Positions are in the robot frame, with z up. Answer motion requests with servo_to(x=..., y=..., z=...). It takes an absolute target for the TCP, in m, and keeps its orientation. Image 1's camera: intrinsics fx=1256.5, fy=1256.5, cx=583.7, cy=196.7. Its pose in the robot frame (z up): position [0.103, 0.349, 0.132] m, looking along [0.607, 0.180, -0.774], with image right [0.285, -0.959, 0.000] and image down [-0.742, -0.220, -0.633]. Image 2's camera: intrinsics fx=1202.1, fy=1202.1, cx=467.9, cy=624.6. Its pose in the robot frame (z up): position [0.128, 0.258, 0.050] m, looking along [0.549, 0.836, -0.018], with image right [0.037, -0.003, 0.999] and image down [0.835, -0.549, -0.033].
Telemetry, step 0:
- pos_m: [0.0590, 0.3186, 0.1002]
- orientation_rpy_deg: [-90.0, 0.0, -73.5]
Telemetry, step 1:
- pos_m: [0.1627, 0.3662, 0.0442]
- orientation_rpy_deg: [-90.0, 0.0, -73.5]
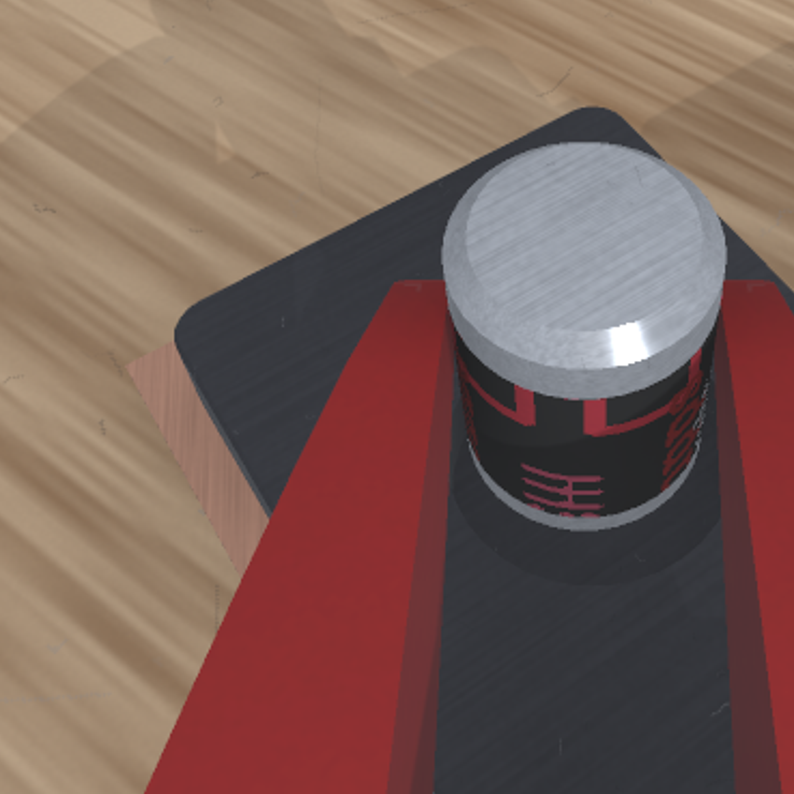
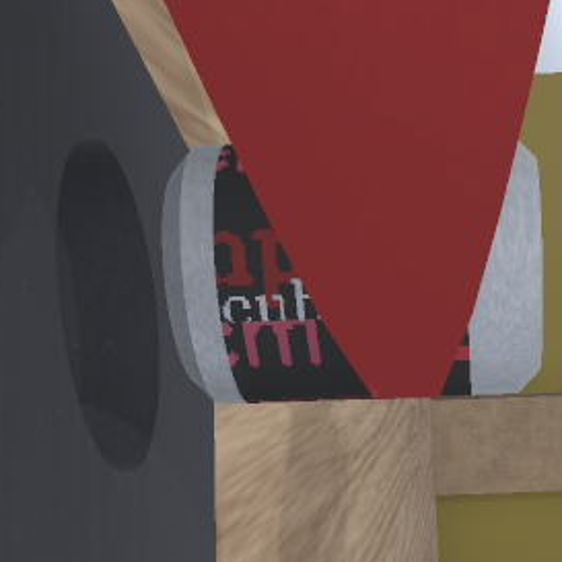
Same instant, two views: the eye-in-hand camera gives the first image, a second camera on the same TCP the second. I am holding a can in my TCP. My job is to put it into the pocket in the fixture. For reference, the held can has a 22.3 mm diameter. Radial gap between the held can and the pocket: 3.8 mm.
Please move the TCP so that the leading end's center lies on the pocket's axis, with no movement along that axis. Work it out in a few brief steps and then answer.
Now at [0.1627, 0.3662, 0.0442]
Move by [0.0026, -0.0001, 0.0000]
x: 0.1627 + 0.0026 = 0.1653
y: 0.3662 - 0.0001 = 0.3661
z: 0.0442 + 0.0000 = 0.0442
=> servo_to(x=0.1653, y=0.3661, z=0.0442)
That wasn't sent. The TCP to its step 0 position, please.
servo_to(x=0.0590, y=0.3186, z=0.1002)
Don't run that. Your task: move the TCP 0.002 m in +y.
servo_to(x=0.1627, y=0.3682, z=0.0442)
